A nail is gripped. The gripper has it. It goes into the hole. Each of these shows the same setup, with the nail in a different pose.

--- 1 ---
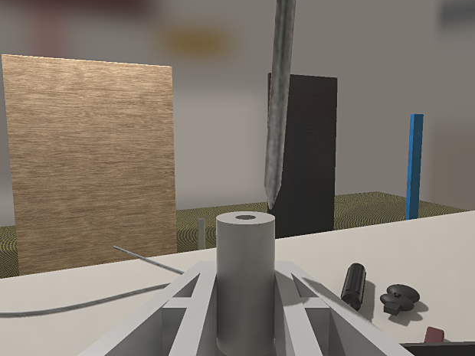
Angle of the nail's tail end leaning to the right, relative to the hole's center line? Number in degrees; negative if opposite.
3

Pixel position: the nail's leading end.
[270, 208]

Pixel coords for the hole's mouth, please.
[245, 217]

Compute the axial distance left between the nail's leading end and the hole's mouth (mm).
0.2 mm

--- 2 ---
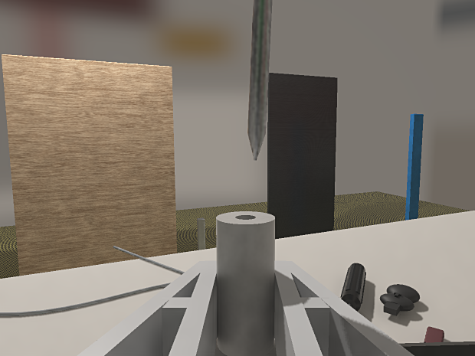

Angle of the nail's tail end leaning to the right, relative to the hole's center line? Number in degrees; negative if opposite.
3

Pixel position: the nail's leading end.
[255, 160]

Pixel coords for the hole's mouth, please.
[245, 217]

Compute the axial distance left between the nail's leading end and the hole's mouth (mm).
10.0 mm

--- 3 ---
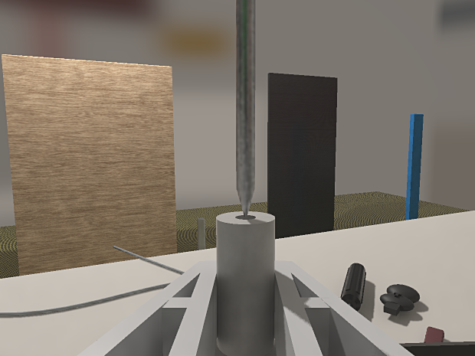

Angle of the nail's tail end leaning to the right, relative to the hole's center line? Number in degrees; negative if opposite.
0

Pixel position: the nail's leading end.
[245, 216]

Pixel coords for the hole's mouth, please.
[245, 217]

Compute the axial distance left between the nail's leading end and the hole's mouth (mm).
0.1 mm

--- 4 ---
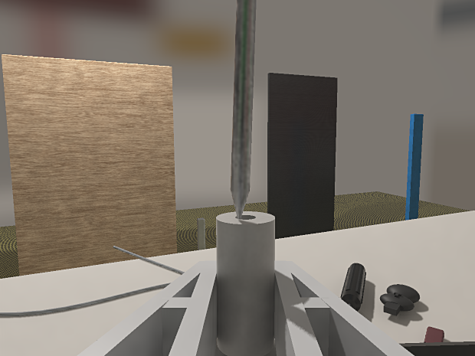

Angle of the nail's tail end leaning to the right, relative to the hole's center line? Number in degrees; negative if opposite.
2

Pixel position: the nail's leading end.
[239, 219]

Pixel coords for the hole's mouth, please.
[245, 217]

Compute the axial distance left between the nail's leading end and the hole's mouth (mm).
0.2 mm
